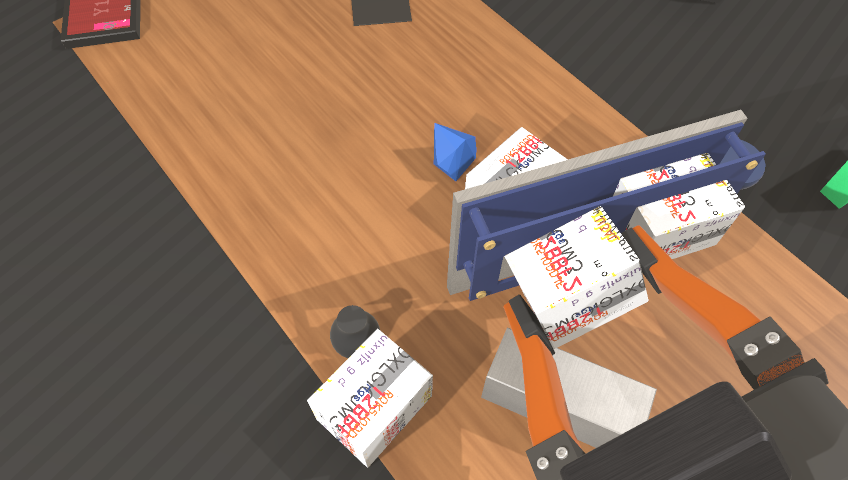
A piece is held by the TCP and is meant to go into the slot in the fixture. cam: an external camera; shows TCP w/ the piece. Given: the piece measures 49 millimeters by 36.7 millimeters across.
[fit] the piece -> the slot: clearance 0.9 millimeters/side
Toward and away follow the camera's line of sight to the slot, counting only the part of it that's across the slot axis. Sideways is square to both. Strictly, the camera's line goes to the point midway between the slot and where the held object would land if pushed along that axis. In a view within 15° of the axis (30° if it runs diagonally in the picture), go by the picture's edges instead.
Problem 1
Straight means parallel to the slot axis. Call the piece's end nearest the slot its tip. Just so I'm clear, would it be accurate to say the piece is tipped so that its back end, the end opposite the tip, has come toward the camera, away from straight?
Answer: Yes

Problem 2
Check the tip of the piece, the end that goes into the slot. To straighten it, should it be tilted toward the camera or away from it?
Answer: Toward the camera

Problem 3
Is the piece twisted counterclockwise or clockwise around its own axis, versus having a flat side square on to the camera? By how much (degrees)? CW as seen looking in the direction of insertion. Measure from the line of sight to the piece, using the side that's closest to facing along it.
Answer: 6° clockwise

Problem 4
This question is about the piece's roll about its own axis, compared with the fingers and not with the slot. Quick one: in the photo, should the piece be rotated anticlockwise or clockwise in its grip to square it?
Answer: It should be rotated anticlockwise in its grip.

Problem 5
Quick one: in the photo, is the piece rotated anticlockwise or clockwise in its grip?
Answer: It's rotated clockwise in its grip.

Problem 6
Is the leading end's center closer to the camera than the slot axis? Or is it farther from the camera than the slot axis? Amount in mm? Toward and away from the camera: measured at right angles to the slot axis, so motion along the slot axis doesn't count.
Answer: 7 mm closer

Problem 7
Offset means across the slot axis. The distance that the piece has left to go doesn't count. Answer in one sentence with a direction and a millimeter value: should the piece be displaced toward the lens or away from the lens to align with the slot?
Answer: It should be displaced 7 mm away from the lens.

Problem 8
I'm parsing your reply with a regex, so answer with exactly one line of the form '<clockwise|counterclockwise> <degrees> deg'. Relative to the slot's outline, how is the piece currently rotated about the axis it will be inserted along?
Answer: counterclockwise 18 deg

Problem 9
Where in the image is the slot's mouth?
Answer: [549, 252]

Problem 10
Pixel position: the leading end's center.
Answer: [560, 251]

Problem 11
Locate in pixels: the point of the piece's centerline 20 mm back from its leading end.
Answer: [579, 282]

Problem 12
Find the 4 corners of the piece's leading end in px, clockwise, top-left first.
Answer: [505, 255], [598, 206], [610, 248], [524, 292]

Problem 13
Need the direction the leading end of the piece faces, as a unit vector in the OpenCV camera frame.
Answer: [-0.31, -0.70, 0.65]

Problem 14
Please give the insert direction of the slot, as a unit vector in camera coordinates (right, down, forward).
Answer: [-0.33, -0.82, 0.47]

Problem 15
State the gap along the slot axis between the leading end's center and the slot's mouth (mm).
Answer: 5

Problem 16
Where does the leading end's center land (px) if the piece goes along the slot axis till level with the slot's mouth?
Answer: [555, 242]

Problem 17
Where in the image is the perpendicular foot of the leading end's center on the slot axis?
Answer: [553, 260]

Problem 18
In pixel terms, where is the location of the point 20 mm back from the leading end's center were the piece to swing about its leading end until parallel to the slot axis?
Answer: [578, 287]
